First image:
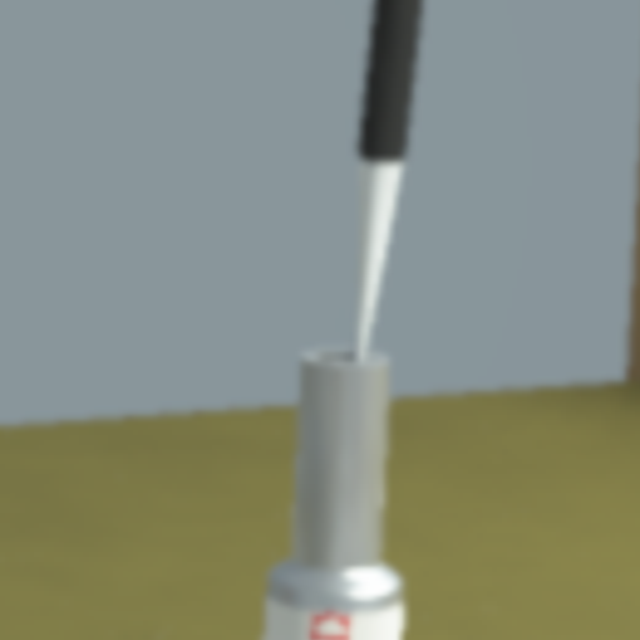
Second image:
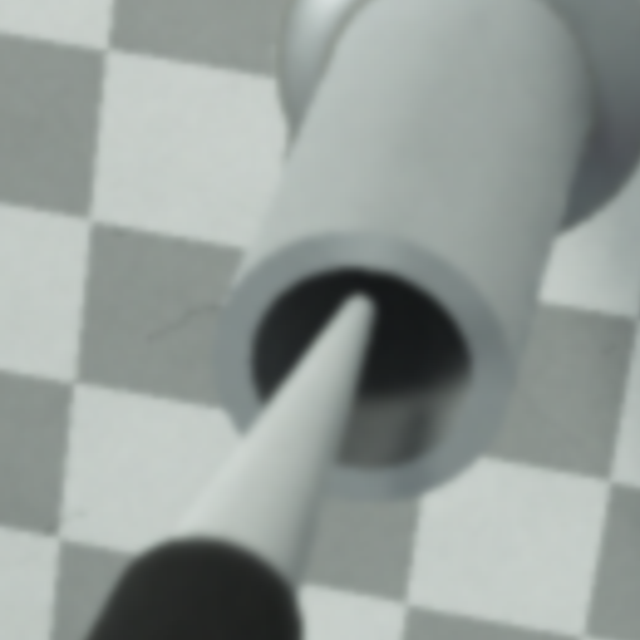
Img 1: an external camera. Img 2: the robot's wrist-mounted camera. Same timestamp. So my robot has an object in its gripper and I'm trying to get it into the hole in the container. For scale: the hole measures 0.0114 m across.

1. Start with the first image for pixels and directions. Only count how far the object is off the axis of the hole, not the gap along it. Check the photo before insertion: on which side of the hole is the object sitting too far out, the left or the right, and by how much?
The right, 2.3 mm

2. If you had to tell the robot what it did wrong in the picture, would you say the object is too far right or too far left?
I'd say it's too far right.

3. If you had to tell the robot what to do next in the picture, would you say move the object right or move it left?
I'd say move it left.

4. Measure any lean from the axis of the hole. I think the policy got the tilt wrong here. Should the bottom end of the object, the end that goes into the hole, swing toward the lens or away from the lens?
toward

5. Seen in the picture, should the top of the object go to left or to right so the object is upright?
left

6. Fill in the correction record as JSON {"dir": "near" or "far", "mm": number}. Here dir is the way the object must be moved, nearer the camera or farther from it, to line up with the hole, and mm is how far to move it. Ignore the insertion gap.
{"dir": "far", "mm": 2.4}

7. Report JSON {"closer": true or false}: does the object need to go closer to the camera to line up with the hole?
{"closer": false}
